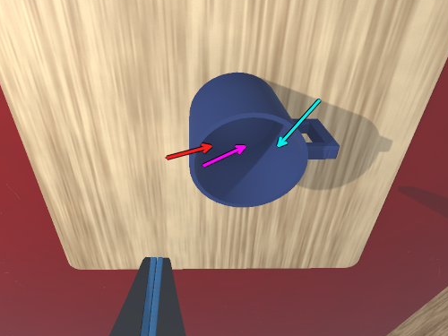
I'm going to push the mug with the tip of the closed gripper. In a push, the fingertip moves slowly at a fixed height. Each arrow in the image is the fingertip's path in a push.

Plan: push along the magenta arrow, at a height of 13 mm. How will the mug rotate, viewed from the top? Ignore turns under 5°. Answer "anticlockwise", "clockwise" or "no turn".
anticlockwise
